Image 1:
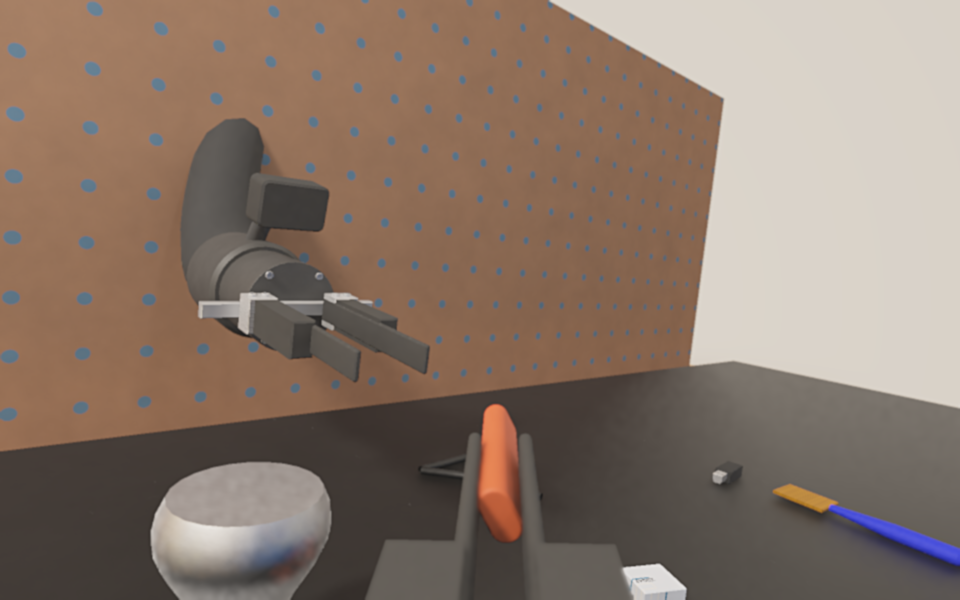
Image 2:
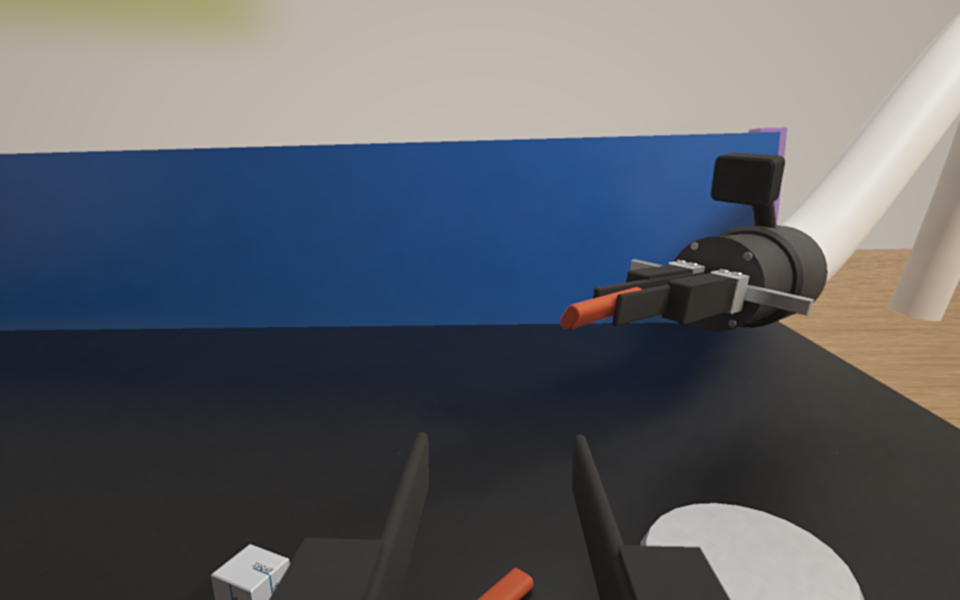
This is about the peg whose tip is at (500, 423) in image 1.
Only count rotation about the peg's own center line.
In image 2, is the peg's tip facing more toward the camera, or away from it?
Toward
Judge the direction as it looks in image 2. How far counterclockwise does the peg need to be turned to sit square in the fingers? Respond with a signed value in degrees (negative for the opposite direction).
27
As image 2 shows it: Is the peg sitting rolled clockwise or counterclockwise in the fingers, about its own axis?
Clockwise
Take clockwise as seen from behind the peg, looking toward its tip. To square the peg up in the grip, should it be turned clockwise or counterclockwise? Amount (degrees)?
Clockwise, 27°
